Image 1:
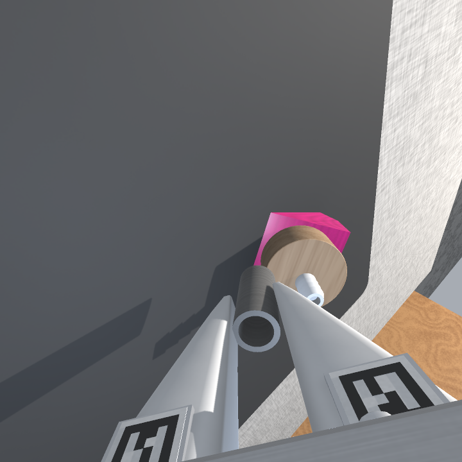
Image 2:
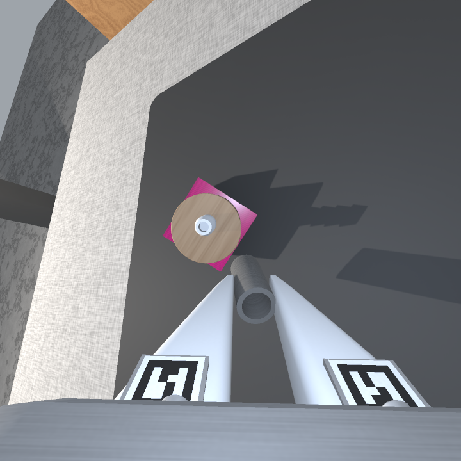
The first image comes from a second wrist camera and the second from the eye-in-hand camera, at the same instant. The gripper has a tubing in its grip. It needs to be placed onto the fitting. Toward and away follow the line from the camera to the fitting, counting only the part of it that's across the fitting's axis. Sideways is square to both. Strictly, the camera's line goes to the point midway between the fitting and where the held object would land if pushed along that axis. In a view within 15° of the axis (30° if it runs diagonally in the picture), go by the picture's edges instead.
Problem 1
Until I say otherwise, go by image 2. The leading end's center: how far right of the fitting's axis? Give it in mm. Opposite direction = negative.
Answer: 24.2
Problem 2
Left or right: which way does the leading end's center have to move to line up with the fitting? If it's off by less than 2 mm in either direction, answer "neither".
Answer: left
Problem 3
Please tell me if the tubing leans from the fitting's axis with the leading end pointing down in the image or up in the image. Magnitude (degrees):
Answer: up, 7°
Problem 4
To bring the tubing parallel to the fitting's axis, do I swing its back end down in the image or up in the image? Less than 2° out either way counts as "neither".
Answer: up
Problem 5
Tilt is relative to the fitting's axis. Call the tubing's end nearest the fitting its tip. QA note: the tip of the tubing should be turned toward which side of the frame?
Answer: Right
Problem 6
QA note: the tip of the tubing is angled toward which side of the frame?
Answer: Left
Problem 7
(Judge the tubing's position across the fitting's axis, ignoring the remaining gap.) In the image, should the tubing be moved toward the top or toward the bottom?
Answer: Top
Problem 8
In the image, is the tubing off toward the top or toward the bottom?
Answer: Bottom
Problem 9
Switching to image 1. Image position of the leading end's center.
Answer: (257, 281)
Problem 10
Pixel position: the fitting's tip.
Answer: (314, 301)
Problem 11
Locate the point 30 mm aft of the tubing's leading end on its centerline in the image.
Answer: (256, 316)
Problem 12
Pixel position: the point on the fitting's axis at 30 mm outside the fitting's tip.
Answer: (335, 343)
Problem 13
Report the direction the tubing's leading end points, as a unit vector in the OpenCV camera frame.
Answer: [0.10, -0.28, 0.96]
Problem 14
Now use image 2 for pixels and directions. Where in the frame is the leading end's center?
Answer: (245, 268)
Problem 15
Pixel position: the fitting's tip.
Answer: (203, 227)
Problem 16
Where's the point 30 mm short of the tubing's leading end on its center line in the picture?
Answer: (253, 294)
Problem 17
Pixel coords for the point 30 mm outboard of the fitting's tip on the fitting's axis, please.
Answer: (194, 234)
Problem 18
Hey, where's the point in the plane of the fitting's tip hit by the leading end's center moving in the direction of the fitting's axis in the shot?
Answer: (245, 266)
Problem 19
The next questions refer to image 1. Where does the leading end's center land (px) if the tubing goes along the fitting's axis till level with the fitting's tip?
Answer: (256, 276)
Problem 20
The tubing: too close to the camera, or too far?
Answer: Too close
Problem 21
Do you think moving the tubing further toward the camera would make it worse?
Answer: Yes
